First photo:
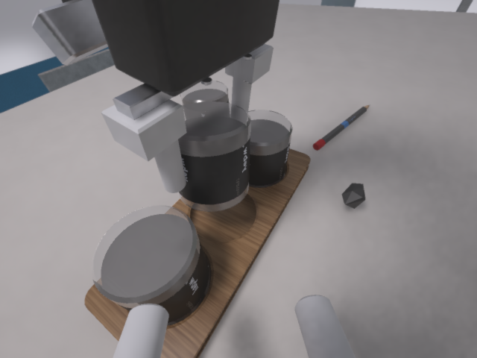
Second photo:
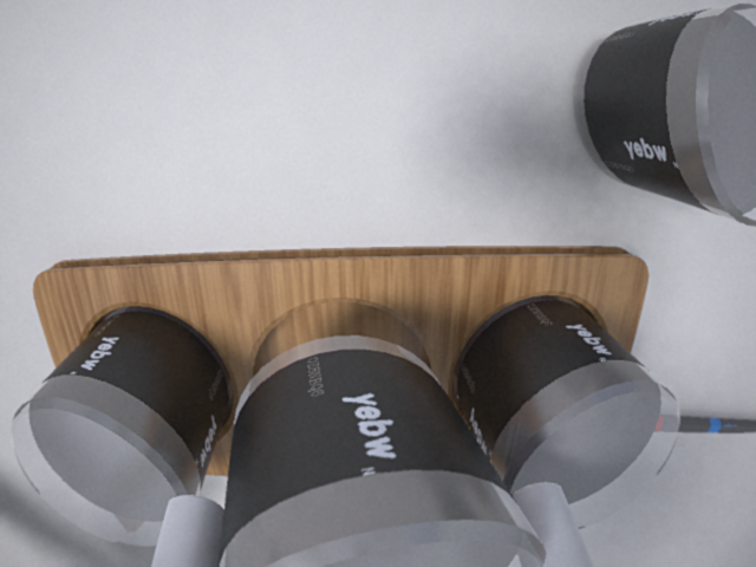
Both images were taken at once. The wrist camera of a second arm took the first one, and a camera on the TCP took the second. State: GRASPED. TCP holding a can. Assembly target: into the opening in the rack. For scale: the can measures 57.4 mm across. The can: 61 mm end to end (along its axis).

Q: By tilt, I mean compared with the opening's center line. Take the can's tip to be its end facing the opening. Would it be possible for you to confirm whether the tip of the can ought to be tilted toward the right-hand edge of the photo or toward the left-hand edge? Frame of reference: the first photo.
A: It ought to be tilted toward the right-hand edge.
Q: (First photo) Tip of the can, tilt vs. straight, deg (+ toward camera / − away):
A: 7°
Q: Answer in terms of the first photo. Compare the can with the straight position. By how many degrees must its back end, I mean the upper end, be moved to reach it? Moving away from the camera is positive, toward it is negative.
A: -7°
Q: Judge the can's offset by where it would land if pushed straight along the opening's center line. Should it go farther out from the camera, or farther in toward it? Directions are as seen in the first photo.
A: Farther in toward the camera, 4 mm.
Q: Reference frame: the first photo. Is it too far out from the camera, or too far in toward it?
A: Too far out from the camera, 4 mm.
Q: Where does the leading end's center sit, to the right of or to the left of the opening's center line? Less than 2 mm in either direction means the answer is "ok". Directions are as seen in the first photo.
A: Left
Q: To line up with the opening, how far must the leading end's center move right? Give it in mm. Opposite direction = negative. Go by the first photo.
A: +4
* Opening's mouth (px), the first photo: (223, 210)
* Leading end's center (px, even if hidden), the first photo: (213, 187)
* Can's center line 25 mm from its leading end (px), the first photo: (211, 162)
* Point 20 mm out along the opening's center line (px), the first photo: (220, 196)
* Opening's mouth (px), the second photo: (342, 386)
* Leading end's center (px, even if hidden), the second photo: (341, 427)
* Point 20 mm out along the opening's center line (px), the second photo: (342, 424)
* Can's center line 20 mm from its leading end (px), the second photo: (353, 477)
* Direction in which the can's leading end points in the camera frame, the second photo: [-0.20, -0.31, 0.93]
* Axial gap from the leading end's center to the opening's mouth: 29 mm
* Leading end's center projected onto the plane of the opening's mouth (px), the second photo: (341, 371)
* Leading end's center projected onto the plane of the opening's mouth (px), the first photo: (217, 207)
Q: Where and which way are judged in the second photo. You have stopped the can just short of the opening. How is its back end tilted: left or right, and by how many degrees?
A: Right, 7°
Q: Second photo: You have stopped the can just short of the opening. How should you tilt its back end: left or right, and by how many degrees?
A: Left, 7°
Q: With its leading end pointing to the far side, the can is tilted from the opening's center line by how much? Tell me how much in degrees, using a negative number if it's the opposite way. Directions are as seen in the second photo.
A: +3
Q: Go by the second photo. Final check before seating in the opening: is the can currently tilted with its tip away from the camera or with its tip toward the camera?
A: It is tilted with its tip 3° away from the camera.
